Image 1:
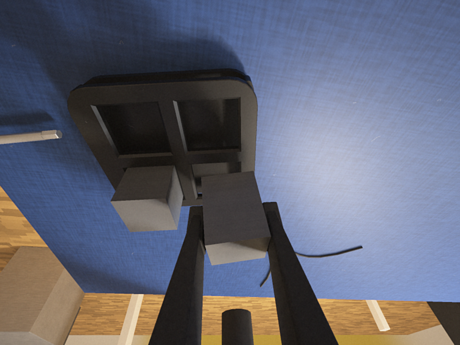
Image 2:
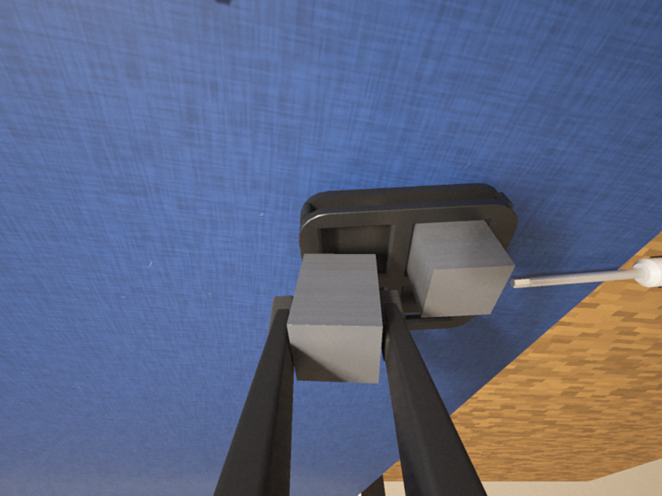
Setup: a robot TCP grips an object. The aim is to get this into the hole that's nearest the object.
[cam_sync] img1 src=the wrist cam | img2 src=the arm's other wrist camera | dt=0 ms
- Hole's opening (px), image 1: [216, 181]
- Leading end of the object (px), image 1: [228, 189]
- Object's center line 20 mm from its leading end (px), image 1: [232, 213]
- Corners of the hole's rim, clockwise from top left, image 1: [190, 165], [239, 163], [239, 195], [197, 198]
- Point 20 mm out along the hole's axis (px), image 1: [216, 201]
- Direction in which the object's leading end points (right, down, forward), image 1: [-0.13, -0.76, 0.63]
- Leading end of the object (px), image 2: [340, 281]
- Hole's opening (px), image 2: [355, 254]
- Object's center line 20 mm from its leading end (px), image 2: [338, 309]
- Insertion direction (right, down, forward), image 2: [-0.03, -0.67, 0.74]
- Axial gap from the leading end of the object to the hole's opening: 13.6 mm
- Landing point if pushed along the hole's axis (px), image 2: [339, 263]
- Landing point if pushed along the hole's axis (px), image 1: [228, 176]

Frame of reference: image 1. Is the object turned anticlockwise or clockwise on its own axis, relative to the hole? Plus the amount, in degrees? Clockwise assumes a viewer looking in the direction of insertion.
0 degrees

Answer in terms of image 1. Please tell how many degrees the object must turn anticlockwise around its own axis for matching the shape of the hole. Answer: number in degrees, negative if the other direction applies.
0

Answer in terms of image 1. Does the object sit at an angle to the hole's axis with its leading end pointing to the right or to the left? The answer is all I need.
Left

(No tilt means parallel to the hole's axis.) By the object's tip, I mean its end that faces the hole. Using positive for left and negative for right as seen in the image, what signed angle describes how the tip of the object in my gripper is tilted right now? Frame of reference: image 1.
6°

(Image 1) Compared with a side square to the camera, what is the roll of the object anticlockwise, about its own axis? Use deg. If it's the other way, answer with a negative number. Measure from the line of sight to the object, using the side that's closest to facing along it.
-3

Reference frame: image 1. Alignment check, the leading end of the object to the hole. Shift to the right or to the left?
Left

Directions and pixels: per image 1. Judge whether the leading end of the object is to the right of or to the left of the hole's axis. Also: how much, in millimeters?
8.9 mm right

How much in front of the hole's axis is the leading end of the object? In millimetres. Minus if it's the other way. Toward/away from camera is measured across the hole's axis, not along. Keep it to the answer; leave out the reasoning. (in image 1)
6.0

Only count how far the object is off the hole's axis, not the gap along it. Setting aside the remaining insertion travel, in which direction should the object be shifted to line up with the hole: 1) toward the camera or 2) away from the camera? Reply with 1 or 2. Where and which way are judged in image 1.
2

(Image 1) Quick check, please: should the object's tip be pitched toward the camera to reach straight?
No

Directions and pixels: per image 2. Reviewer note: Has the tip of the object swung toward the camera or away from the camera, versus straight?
The tip has swung 9° away from the camera.
